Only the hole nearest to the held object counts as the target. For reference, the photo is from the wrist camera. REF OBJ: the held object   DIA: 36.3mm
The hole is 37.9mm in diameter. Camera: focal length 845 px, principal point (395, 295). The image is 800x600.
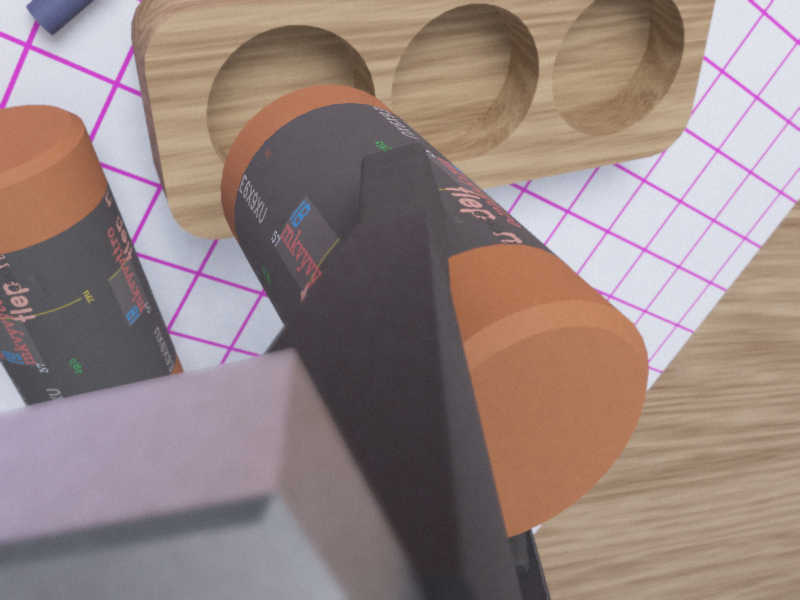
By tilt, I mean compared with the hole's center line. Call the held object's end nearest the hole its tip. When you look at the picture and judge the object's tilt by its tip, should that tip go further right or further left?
The tip should go further right.
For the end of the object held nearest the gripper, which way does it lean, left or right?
right
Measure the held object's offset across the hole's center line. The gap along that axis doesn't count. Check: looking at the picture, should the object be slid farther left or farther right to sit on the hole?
Farther right
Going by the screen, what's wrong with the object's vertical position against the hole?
It's high
